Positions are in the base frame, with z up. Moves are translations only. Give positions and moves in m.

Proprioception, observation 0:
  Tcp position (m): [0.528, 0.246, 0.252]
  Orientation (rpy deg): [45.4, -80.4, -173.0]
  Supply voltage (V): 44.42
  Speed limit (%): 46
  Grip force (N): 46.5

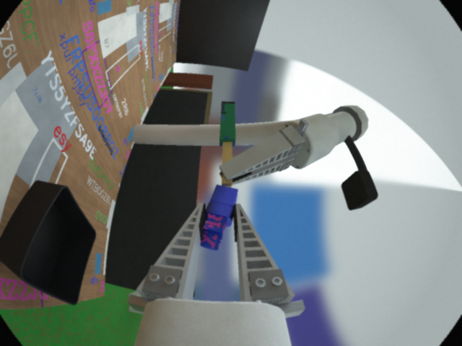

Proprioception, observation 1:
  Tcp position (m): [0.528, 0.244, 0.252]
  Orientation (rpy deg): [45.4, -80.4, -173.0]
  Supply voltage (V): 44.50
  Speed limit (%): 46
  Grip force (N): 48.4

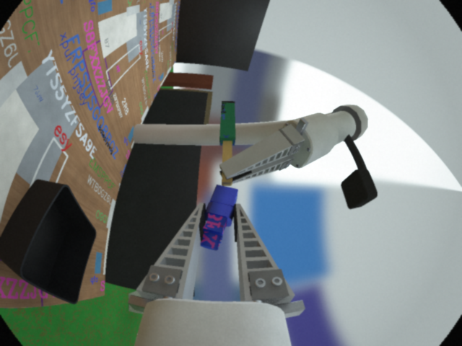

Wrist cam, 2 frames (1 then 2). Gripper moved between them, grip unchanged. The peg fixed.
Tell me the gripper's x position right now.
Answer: 0.528
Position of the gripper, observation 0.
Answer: [0.528, 0.246, 0.252]
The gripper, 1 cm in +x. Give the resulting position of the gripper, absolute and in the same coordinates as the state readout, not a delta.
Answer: [0.538, 0.244, 0.252]
